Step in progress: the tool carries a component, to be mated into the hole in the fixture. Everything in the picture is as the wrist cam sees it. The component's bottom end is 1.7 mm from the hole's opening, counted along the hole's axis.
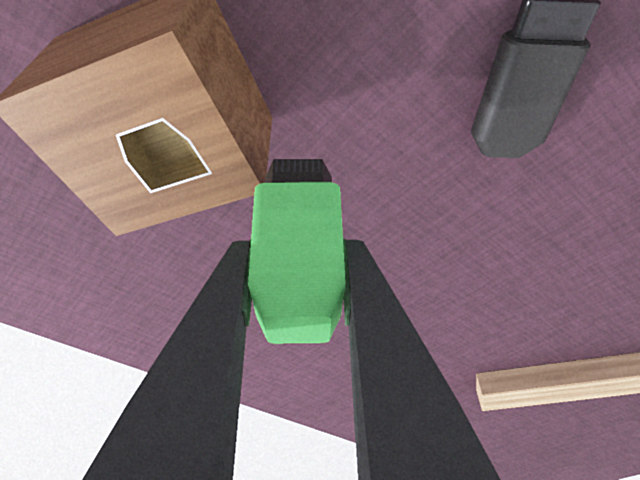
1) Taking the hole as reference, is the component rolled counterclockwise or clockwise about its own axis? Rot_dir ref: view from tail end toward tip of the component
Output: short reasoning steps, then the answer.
Across its tip, its midline runs from x=265, y=180 to x=331, y=180
Matched to the hole, that would run from x=268, y=187 to x=329, y=172
So it's rolled about 20° clockwise
Final answer: Clockwise
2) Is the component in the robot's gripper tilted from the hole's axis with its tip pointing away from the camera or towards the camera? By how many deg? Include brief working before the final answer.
Tip at x=298, y=180
30 mm back along its center line: x=298, y=298
If it were straight, that would be at x=296, y=281
The difference has a component of 19.7 px away from the camera
At about 3.37 px/mm, that's 19.7 / 3.37 = 5.8 mm
Its tail end leans asin(5.8 / 30) = 11° that way, so its tip points towards the camera
Final answer: 11° towards
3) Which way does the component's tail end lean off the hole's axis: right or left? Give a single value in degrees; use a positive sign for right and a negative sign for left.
+4
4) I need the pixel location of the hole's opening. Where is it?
x=161, y=156
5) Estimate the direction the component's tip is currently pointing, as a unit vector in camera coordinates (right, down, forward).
[-0.02, -0.84, 0.54]
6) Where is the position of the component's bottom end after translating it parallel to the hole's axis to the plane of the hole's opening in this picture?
x=298, y=175
